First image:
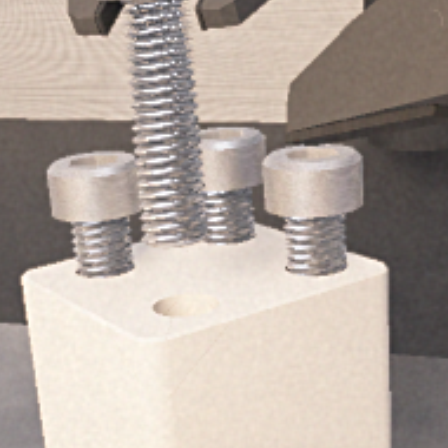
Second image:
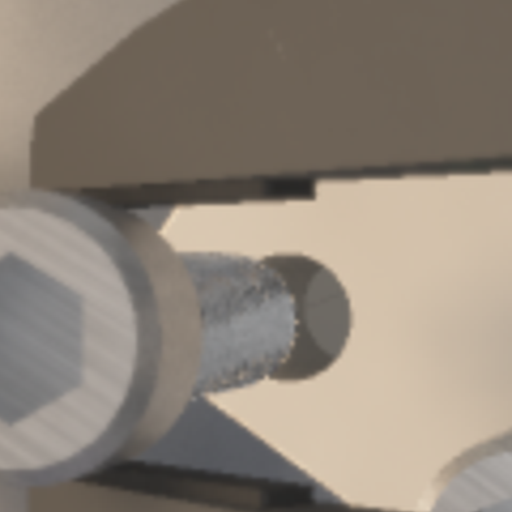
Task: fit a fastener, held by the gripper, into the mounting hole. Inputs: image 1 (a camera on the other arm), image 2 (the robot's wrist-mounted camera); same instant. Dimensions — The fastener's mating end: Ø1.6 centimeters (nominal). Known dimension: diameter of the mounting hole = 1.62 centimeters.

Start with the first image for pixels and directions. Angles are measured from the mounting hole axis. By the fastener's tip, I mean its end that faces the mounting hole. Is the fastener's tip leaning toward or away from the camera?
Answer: It's leaning toward the camera.
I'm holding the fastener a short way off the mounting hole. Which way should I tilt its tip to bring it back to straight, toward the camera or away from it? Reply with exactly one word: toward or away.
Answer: away
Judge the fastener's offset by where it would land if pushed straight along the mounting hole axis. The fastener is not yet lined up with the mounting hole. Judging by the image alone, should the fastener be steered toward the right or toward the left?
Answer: Toward the right
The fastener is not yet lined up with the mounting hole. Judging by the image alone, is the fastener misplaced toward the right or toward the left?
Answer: Toward the left
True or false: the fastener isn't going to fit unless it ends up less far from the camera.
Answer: False
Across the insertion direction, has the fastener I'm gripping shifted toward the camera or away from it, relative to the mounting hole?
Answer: It has shifted toward the camera.
